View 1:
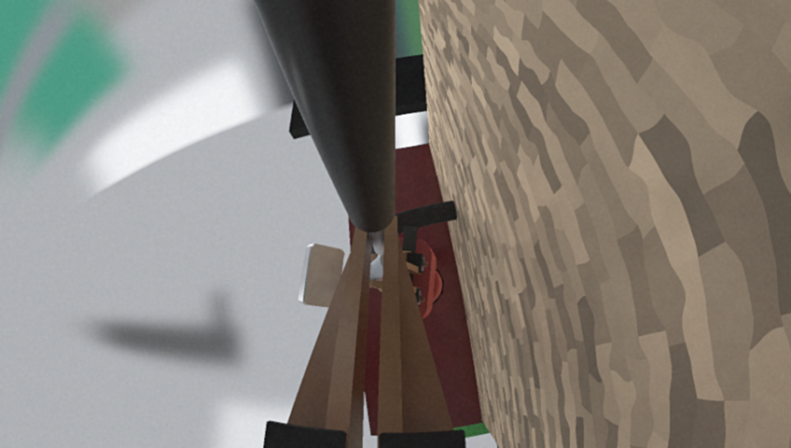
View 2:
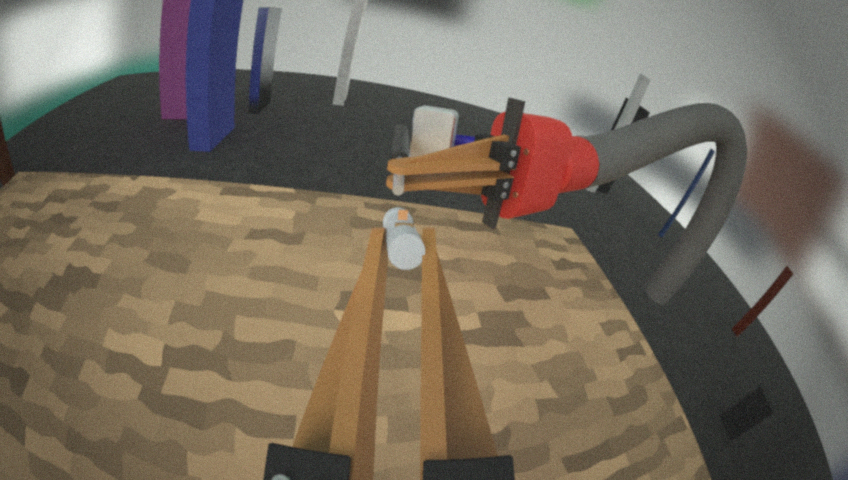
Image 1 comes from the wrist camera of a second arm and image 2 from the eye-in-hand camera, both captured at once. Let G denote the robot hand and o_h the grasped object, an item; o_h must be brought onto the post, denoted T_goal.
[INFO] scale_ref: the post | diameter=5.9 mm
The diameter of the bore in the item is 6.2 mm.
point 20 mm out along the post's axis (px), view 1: (382, 256)
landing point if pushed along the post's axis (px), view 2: (398, 197)
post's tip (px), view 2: (398, 190)
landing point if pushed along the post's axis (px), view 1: (390, 249)
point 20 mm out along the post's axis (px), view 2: (397, 207)
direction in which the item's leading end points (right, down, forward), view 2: [-0.14, -0.24, 0.96]
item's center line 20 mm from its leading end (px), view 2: (400, 231)
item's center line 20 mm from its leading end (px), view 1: (381, 266)
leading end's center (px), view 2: (397, 221)
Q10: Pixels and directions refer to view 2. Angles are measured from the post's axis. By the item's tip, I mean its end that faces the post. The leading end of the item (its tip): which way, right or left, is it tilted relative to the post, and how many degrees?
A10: Left, 3°
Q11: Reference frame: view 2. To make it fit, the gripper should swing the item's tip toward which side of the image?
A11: Right
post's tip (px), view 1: (381, 248)
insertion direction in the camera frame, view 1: [0.00, -0.29, -0.96]
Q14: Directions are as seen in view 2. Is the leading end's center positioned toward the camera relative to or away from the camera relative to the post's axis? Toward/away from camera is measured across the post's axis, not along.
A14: away
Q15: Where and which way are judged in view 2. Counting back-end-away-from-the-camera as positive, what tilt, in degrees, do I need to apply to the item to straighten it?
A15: 18 degrees
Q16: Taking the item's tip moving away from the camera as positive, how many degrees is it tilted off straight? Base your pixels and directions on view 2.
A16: 18°
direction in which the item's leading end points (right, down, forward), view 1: [0.32, -0.32, -0.89]
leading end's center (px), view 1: (391, 259)
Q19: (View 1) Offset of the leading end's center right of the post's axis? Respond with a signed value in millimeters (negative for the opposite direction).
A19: 4.5
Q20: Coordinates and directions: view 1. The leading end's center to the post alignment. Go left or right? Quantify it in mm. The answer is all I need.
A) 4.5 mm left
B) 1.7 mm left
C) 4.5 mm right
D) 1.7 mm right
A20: A
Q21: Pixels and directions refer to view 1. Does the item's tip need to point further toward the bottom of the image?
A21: Yes
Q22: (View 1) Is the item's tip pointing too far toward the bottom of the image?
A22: No
